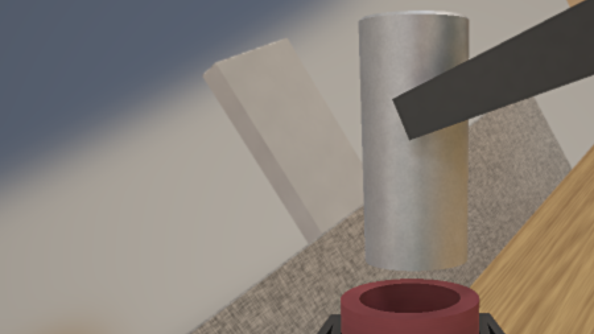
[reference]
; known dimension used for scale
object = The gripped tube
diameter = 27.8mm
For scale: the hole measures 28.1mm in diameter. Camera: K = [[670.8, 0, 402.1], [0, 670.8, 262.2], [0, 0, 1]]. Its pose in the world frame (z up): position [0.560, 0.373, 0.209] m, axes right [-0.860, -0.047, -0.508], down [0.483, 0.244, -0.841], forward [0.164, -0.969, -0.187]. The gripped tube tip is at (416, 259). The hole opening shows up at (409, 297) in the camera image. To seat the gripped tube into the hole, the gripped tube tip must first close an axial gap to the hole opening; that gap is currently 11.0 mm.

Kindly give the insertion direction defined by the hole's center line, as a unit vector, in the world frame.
[0.50, 0.00, -0.87]
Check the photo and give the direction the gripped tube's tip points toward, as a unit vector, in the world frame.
[0.49, 0.02, -0.87]
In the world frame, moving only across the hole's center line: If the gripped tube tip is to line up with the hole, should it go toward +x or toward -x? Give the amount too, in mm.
+x, 1.7 mm
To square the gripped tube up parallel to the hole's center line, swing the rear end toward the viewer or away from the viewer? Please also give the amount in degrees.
toward, 1.3°
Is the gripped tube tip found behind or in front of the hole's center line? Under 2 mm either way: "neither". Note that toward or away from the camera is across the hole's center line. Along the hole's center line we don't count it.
neither
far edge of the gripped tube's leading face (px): (416, 248)
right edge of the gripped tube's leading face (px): (467, 258)
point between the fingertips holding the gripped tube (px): (400, 119)
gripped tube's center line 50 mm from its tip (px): (414, 67)
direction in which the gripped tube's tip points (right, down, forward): [0.02, 0.98, 0.22]
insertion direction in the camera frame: [0.01, 0.97, 0.24]
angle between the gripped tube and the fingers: 67.8°
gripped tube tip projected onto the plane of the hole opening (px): (416, 298)
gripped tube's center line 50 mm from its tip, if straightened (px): (415, 67)
